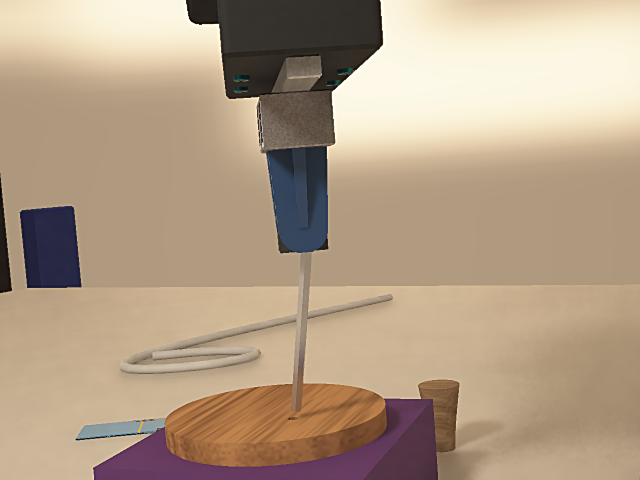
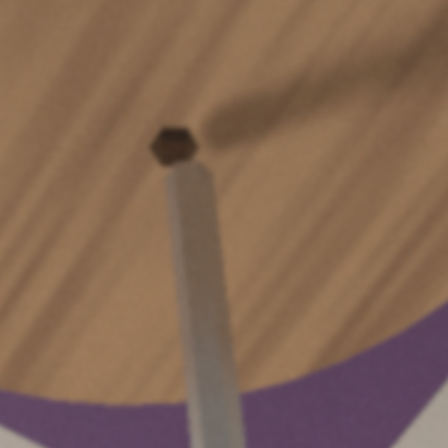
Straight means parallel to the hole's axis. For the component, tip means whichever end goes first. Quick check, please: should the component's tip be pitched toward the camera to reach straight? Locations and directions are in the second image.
No
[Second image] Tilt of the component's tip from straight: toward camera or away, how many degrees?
Toward, 17°
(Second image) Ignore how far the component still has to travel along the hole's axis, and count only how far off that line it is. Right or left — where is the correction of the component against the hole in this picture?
Left
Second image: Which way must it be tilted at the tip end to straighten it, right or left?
right
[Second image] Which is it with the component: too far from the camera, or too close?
Too far from the camera, 0.7 mm.
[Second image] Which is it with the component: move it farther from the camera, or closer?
Move it closer to the camera, 0.7 mm.
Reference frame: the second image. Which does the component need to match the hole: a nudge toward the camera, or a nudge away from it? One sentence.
It needs a nudge toward the camera.
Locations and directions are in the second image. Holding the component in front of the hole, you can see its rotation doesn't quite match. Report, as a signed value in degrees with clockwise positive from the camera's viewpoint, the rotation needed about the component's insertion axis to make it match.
+11 degrees
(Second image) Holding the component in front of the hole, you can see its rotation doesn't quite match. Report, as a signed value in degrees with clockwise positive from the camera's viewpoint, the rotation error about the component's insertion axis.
-11 degrees
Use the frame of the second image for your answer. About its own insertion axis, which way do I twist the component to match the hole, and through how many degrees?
Clockwise, through 11 degrees.
